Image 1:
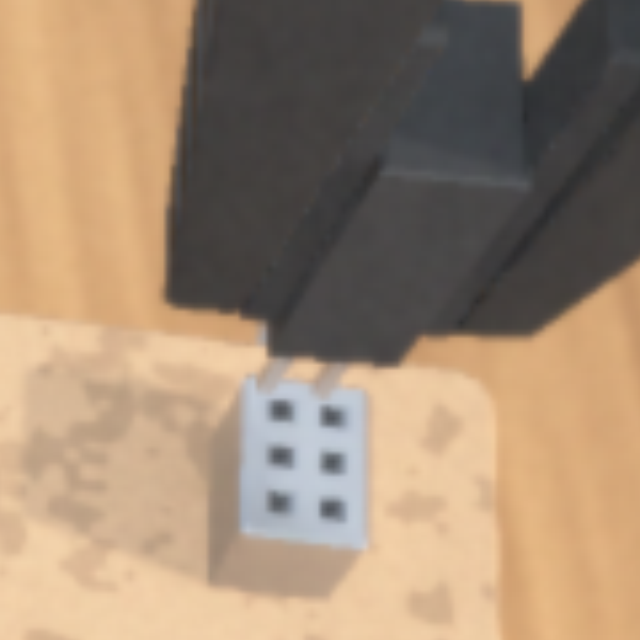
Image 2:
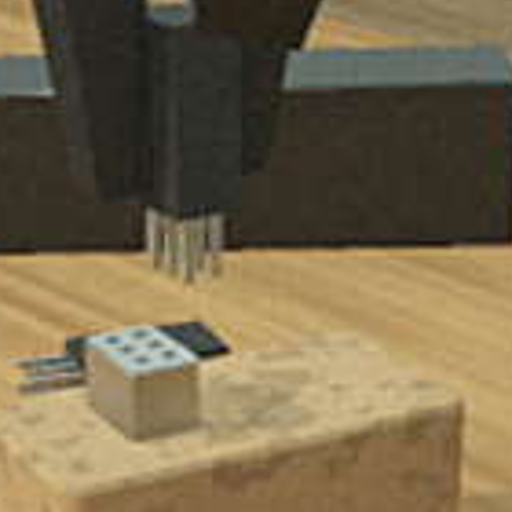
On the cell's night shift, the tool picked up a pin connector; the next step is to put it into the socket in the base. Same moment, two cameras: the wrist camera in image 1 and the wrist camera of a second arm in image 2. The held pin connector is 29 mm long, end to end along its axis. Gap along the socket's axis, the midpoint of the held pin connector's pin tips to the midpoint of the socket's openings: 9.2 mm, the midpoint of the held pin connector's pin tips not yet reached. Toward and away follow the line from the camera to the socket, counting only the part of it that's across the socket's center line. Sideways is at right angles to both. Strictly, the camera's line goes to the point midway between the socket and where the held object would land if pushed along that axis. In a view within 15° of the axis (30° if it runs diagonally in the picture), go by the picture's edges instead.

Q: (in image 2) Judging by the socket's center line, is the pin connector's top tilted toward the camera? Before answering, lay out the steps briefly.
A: If it were straight, the pin connector would be seen about 70° from end-on
It's seen about 73° from end-on
Its top leans 73 - 70 = 3° away from the camera, so its tip points toward the camera
Answer: no
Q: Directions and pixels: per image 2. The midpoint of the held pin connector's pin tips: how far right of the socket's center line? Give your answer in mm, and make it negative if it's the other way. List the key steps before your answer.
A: Tip at (185, 273), socket at (141, 346)
Gap along the axis ≈ 9.2 mm
Pushed straight in, it lands at (185, 349)
Its miss has a component of 43.8 px right
Scale that way ≈ 8.87 px/mm
Offset = 43.8 / 8.87 = 4.9 mm
Answer: 4.9
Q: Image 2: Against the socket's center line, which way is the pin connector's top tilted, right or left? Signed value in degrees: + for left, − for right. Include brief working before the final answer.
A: Tip at (185, 273)
20 mm back along its center line: (180, 96)
If it were straight, that would be at (185, 98)
The difference has a component of 5.1 px left
At about 9.31 px/mm, that's 5.1 / 9.31 = 0.5 mm
Its top leans asin(0.5 / 20) = 1° that way, so its tip points right
Answer: 1
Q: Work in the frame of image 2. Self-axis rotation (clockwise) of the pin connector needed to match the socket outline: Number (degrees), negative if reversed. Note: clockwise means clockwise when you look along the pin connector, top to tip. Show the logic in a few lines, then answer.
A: Across its tip, its midline runs from (167, 276) to (202, 269)
Matched to the socket, that would run from (167, 276) to (203, 269)
So it's rolled about 2° counterclockwise
Answer: 2
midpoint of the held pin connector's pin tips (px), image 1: (291, 339)
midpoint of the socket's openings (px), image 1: (307, 457)
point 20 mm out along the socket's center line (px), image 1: (409, 300)
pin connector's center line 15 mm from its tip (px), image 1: (367, 219)
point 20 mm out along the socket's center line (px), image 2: (140, 177)
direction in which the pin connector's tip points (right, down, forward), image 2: [0.06, 0.93, 0.36]
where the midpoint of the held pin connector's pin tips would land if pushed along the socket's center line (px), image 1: (251, 408)
